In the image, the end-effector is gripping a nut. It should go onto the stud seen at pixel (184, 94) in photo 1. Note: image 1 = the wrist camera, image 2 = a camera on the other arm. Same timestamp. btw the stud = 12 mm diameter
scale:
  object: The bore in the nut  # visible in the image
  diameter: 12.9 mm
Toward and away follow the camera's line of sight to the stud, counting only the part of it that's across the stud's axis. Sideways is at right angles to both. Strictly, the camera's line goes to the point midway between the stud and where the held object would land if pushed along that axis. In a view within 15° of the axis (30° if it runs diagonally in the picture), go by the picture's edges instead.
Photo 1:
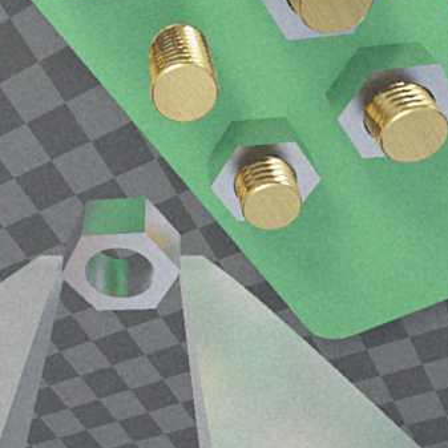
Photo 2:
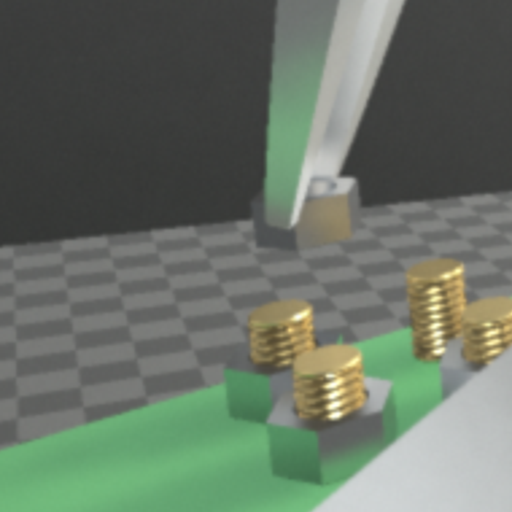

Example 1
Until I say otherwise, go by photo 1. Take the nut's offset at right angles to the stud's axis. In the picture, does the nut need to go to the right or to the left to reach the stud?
It needs to go to the right.
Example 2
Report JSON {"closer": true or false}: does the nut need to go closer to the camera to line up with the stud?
{"closer": true}
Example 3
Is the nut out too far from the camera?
Yes
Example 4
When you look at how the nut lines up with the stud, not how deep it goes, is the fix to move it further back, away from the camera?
No
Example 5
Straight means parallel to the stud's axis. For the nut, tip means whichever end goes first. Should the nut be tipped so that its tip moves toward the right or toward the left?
Its tip should move toward the left.
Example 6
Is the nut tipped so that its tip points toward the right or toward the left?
Its tip points toward the right.
